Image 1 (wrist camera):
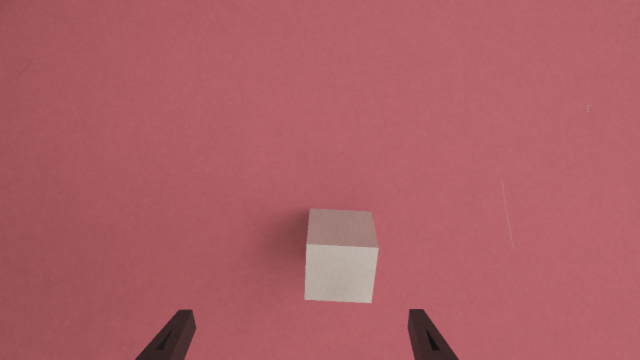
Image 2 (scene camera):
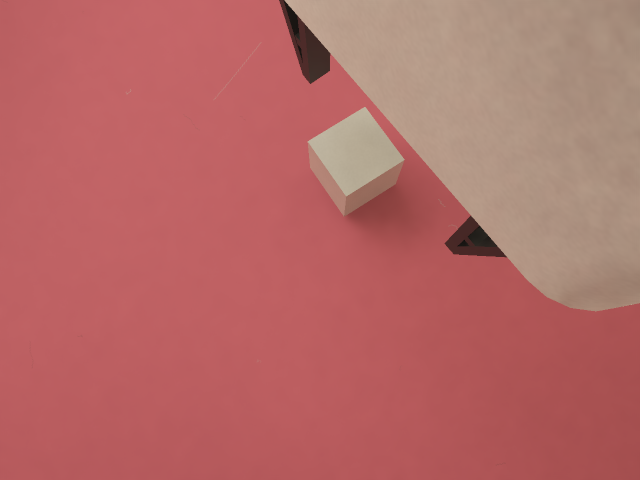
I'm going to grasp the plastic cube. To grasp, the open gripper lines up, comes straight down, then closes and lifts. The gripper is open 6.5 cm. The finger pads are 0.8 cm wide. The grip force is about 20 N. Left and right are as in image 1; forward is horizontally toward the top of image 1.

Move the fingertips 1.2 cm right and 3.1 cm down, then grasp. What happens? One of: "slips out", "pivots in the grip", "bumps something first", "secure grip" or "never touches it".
secure grip

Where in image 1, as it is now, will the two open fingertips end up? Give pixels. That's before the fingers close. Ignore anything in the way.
(253, 257) and (426, 256)
